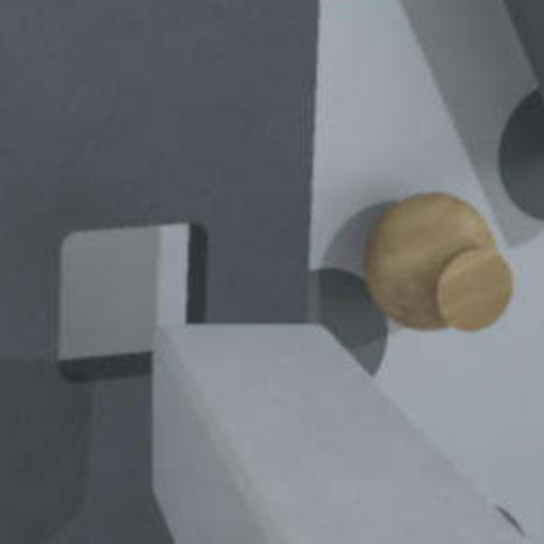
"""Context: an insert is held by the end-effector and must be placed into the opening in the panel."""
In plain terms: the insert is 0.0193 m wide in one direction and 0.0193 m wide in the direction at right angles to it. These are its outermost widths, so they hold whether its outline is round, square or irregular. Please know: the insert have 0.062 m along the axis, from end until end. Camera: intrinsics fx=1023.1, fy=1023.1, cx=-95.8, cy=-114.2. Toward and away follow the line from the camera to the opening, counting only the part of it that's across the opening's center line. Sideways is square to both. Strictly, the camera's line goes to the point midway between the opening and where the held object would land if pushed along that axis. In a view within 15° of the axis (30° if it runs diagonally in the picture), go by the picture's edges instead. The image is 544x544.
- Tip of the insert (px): (241, 413)
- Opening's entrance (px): (134, 302)
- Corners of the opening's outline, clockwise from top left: (61, 233), (208, 222), (203, 369), (58, 384)
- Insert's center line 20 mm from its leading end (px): (315, 528)
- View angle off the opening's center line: 34.9°
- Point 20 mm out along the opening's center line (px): (204, 386)
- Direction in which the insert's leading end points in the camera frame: [0.00, 0.00, 1.00]
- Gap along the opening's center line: 26.5 mm
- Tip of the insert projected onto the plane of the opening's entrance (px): (141, 297)
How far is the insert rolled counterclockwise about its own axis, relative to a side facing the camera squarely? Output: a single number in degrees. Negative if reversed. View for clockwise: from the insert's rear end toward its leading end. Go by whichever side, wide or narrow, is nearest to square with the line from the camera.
-32.6
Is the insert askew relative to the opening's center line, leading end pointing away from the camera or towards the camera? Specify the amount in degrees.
Away, 10.5°
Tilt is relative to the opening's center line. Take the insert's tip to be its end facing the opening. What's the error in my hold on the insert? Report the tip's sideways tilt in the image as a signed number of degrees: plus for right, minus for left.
5.1°
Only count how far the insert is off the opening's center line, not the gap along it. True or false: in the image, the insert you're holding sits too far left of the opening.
False
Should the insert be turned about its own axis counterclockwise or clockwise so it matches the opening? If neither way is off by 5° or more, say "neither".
neither
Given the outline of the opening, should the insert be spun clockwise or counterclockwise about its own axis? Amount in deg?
0.0°
